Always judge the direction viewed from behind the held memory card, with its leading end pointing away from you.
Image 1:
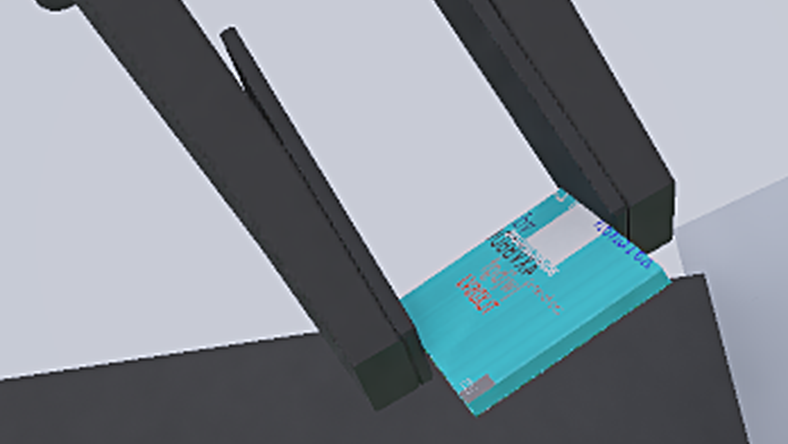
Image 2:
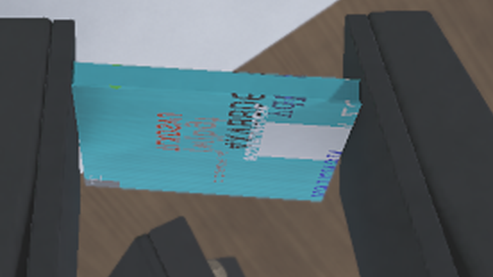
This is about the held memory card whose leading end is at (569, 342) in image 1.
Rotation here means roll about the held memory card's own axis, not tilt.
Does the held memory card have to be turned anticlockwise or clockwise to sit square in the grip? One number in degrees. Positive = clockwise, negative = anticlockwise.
-5

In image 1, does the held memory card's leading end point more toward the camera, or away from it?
toward
